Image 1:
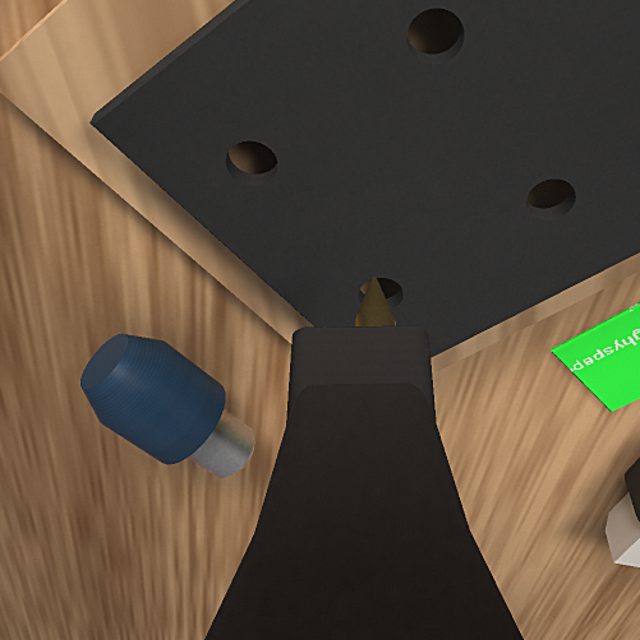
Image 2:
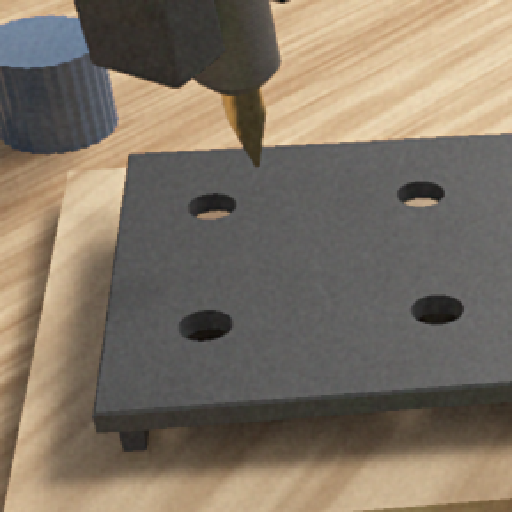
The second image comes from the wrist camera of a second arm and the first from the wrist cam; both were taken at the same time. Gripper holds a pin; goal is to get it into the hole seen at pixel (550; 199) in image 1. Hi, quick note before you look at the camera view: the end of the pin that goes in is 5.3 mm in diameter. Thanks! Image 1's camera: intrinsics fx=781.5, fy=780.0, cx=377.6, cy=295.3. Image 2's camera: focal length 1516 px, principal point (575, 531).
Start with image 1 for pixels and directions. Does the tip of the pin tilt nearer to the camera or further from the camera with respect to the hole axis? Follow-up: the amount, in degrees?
nearer, 6°

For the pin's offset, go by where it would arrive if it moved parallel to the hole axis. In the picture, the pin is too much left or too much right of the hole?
Too much left

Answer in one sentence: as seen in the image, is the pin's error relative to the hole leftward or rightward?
Its error is leftward.

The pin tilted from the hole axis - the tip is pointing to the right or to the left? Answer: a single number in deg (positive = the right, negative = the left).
1

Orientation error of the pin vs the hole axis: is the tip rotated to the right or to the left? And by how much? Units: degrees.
right, 1°
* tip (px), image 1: (374, 278)
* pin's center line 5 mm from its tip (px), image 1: (374, 306)
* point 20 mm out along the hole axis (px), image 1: (579, 288)
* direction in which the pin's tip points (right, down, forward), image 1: [-0.02, -0.74, 0.68]
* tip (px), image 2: (257, 165)
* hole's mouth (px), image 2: (437, 309)
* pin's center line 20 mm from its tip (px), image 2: (227, 29)
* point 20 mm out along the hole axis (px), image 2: (430, 178)
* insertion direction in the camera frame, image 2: [-0.02, 0.74, 0.68]
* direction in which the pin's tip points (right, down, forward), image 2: [0.03, 0.67, 0.74]
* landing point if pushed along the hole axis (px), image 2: (270, 264)
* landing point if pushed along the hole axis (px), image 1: (372, 211)
